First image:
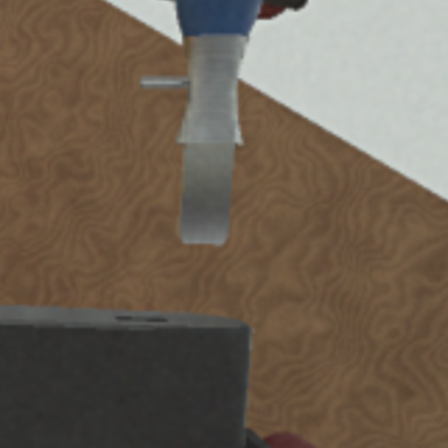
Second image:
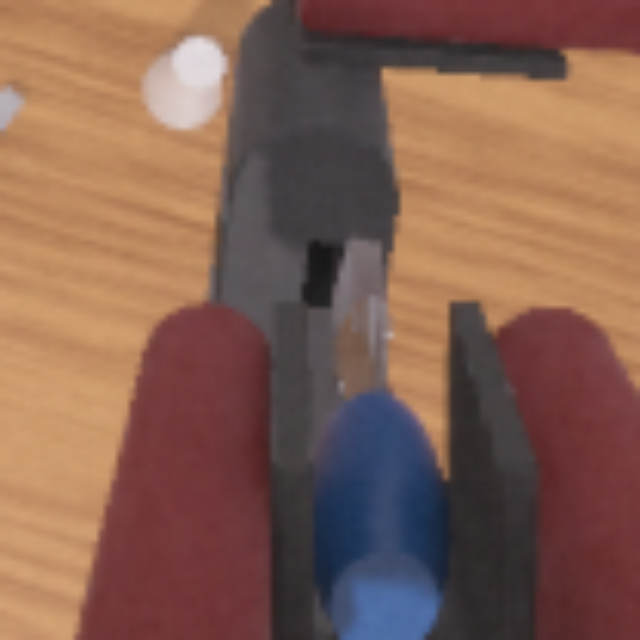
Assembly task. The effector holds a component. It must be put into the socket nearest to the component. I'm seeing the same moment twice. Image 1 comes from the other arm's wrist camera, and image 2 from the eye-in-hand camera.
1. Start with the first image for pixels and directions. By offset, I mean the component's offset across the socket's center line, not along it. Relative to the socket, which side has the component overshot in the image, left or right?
Right
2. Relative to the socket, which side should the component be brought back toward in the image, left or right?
Left
